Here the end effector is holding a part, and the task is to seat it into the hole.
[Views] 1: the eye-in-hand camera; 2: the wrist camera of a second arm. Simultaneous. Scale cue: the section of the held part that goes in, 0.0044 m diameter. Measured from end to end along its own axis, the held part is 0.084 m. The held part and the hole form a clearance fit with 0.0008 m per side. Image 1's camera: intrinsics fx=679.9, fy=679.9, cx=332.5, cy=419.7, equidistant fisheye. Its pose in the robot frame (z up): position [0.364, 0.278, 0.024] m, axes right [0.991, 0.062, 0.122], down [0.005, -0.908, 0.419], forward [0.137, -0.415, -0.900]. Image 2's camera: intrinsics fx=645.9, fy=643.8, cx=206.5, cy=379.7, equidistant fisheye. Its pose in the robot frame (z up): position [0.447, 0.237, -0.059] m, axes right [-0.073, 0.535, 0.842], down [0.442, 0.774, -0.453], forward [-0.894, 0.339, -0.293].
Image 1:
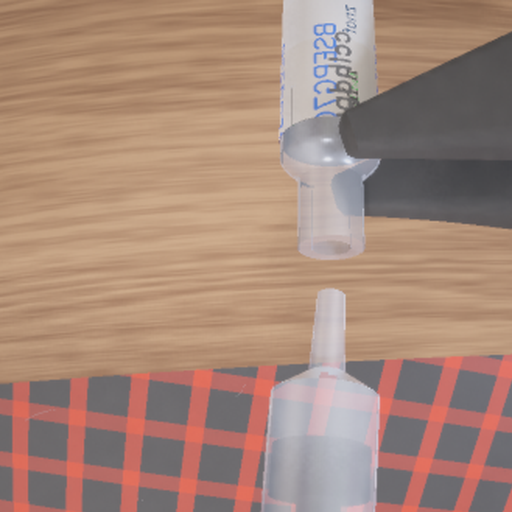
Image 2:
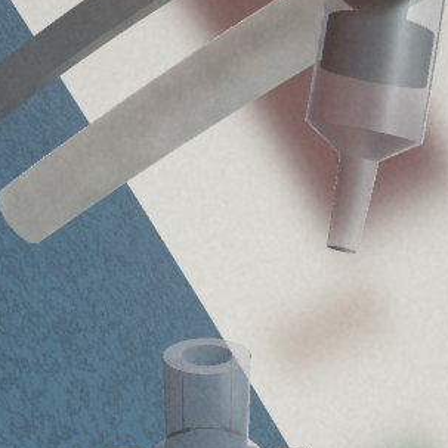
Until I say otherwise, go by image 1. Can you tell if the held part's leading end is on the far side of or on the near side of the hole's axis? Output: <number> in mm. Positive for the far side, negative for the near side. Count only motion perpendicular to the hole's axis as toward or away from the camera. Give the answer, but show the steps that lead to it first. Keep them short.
Image 1: tip at (331, 295), hole at (331, 247)
Image 2: tip at (341, 249), hole at (206, 355)
Let g be the gap along the axis, d the offset away from image 1's camera, and s the offset to the right in image 1
s ≈ -0.1 mm
In image 1 it looks 6.0 mm out along the axis: 0.93 g + 0.38 d = 6.0
In image 2 it looks 15.2 mm across the axis (right is positive): -1.0 d + 0.07 s = 15.2
Solving: g = 12.7 mm, d = -15.2 mm
=> -15.2
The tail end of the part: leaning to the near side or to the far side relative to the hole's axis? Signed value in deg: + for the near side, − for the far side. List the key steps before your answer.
If it were straight, the part would be seen about 72° from end-on
It's seen about 63° from end-on
Its tail end leans 72 - 63 = 9° to the near side, so its tip points to the far side
=> 9
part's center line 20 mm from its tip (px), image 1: (322, 447)
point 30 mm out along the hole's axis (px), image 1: (333, 442)
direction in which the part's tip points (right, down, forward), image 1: [0.06, -0.96, 0.28]
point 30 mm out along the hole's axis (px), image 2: (206, 92)
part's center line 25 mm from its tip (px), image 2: (380, 34)
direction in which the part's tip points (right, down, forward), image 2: [-0.14, 0.92, 0.37]
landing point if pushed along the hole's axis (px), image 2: (333, 351)
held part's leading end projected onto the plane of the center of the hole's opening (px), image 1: (330, 205)
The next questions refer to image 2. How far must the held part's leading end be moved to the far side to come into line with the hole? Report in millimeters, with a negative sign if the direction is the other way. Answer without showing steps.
-2.7
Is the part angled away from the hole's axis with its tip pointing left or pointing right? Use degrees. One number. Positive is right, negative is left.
-8
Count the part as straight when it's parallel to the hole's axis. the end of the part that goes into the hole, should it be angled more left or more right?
right
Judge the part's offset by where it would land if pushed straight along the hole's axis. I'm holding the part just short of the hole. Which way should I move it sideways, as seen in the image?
Left.
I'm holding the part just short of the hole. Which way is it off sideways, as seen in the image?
Right.
